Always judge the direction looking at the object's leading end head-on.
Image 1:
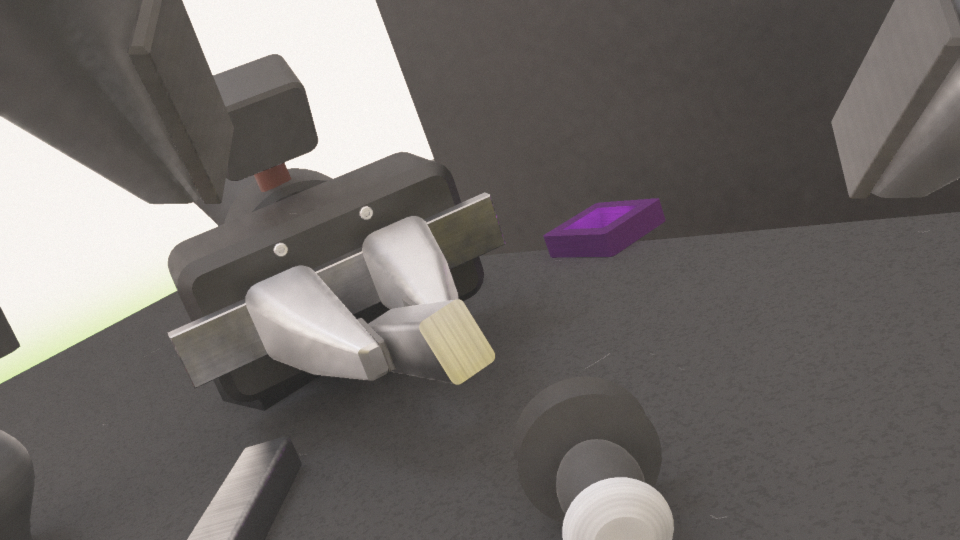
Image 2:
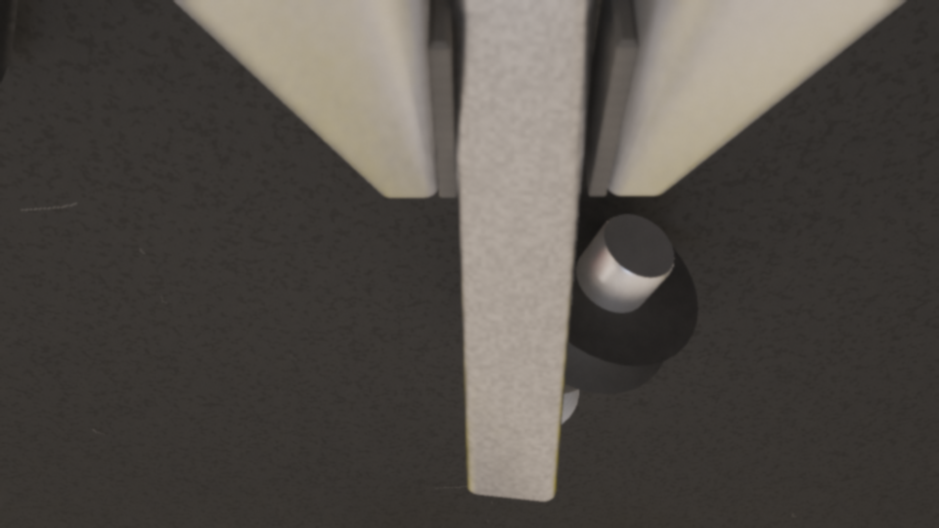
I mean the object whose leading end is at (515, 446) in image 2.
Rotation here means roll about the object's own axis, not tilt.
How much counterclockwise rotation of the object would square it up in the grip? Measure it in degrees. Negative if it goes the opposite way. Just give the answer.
-8
